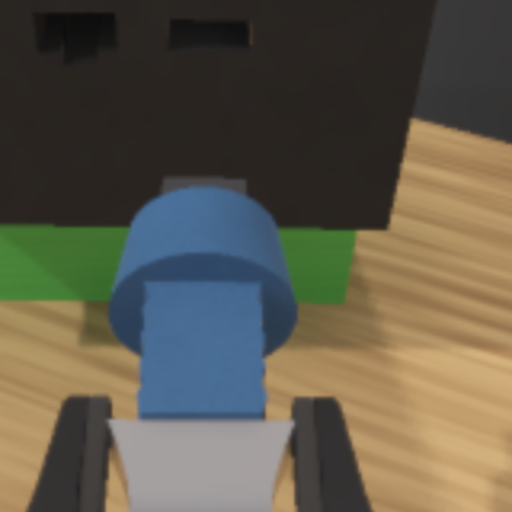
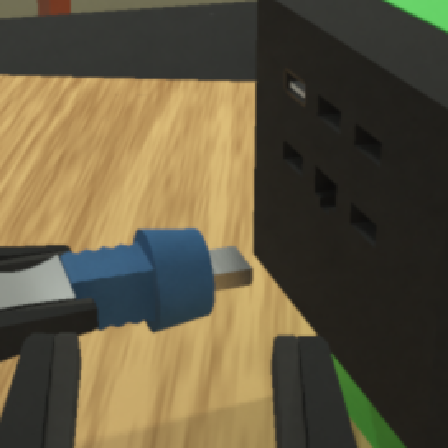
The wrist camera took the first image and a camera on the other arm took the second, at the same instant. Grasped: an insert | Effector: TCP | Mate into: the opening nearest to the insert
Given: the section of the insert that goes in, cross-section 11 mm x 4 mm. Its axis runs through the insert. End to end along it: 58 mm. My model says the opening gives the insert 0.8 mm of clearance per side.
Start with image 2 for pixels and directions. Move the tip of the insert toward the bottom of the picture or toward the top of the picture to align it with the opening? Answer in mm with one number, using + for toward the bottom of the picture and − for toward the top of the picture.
-4.6

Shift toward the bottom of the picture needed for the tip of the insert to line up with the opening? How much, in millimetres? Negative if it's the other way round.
-4.6

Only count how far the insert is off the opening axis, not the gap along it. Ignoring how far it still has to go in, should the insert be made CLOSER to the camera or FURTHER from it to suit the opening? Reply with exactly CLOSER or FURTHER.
CLOSER

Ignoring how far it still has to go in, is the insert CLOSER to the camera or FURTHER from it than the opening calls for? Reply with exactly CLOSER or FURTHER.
FURTHER

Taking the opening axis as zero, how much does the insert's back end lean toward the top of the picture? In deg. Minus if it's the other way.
0.0

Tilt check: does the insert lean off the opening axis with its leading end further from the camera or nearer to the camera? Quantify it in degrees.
0.0 deg
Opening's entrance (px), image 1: [209, 36]
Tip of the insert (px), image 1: [204, 188]
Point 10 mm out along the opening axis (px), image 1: [208, 75]
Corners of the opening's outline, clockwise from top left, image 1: [167, 19], [251, 20], [249, 52], [167, 50]
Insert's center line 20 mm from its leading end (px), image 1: [203, 303]
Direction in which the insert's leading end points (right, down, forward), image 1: [-0.01, -0.70, 0.71]
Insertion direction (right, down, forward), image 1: [-0.01, -0.70, 0.71]
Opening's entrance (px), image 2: [362, 224]
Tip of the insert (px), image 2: [243, 264]
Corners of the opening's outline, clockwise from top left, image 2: [351, 201], [376, 225], [374, 248], [349, 223]
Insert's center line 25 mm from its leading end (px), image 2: [132, 282]
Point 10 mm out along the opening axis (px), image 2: [321, 230]
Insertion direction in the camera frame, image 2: [0.95, -0.12, 0.29]
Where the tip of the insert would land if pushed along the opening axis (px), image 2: [360, 246]
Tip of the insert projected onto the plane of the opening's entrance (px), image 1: [206, 66]
